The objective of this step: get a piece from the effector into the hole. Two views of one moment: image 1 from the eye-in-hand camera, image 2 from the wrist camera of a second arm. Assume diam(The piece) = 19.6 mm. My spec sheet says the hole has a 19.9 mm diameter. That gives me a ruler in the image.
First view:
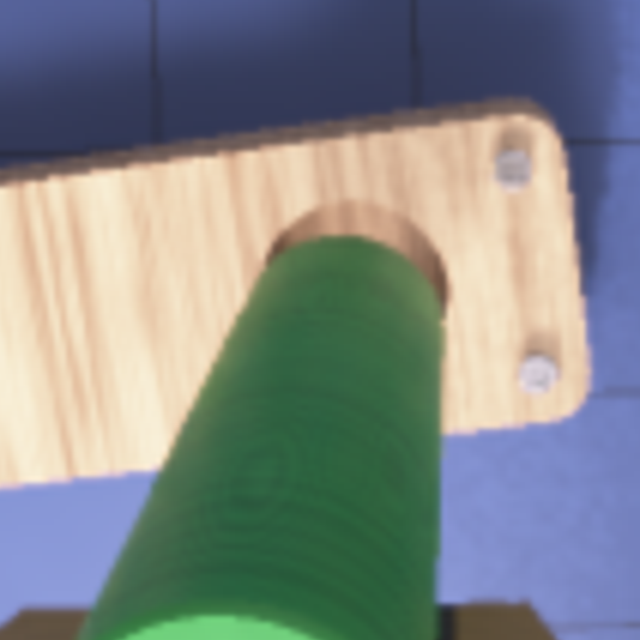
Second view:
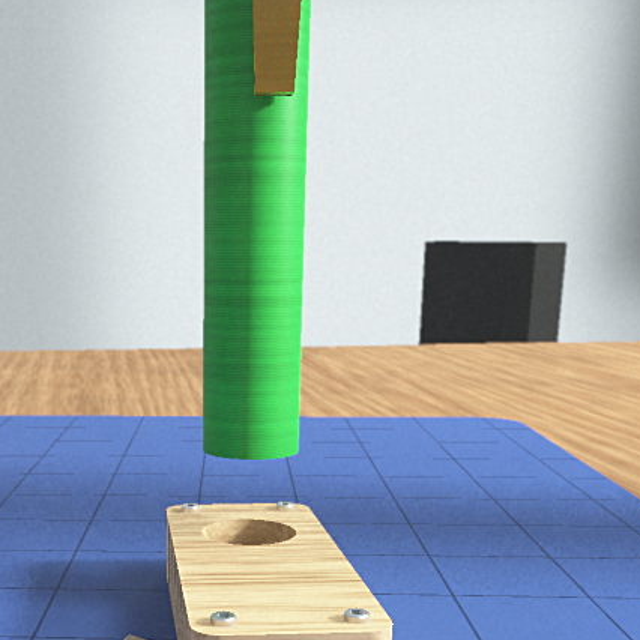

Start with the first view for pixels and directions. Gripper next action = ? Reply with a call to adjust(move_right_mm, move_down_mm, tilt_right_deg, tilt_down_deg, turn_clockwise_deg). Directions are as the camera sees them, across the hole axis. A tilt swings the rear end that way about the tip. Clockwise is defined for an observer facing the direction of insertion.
adjust(-0.1, 0.0, 0, 0, 0)
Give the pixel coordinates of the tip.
(342, 336)
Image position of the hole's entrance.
(353, 294)
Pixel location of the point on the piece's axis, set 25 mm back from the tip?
(323, 411)
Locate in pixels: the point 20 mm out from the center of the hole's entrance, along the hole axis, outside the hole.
(339, 342)
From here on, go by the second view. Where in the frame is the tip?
(250, 450)
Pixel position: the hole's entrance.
(248, 531)
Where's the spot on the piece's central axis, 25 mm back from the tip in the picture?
(252, 327)
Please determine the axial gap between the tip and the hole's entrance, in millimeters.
17.5 mm
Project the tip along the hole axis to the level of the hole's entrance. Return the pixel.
(248, 531)
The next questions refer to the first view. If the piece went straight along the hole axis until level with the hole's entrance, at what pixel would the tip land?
(353, 294)
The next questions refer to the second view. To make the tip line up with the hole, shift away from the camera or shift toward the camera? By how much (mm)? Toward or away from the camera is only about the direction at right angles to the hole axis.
Toward, 0.1 mm
